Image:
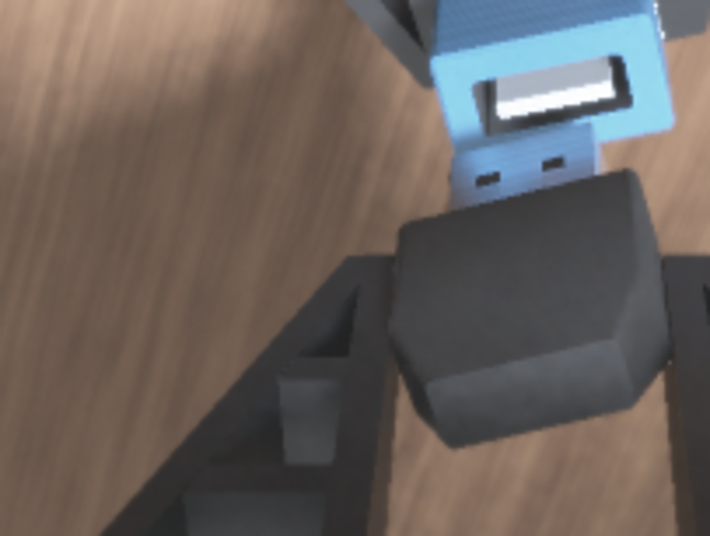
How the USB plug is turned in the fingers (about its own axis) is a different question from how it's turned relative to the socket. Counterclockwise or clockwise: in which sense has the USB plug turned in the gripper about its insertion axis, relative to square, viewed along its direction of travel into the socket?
Counterclockwise

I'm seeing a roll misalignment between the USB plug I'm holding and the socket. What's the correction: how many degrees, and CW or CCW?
2.6° CW

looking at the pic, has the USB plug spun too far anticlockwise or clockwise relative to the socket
anticlockwise

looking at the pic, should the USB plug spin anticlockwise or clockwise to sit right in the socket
clockwise

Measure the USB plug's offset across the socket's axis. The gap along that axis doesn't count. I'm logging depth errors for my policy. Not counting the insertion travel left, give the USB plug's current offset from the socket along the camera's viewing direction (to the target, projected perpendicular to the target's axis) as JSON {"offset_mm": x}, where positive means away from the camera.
{"offset_mm": 3.3}

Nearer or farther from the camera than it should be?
farther

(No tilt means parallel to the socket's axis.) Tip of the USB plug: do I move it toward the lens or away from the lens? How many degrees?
Toward the lens, 2.3°

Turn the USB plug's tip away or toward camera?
toward

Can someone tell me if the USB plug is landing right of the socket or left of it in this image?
It's landing left of it.
